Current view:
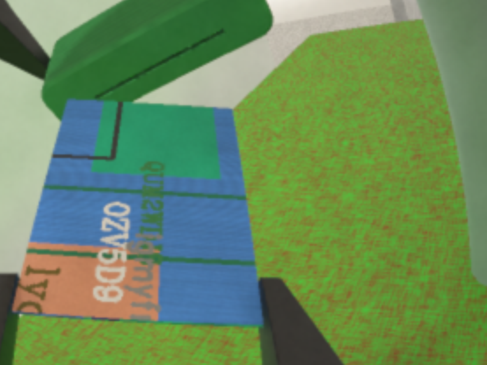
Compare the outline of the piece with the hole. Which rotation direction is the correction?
Counterclockwise

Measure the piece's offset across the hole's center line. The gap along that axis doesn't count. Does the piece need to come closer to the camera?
Yes.

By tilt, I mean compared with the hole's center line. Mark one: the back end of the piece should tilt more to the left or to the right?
right

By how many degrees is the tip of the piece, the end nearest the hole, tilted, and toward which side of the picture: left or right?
2° to the right

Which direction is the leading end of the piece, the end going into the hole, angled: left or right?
right

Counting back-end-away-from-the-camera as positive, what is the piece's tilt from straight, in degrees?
-3 degrees

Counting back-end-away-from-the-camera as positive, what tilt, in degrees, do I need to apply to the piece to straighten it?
3 degrees

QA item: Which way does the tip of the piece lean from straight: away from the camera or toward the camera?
The tip leans 3° away from the camera.

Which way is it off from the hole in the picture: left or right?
Left
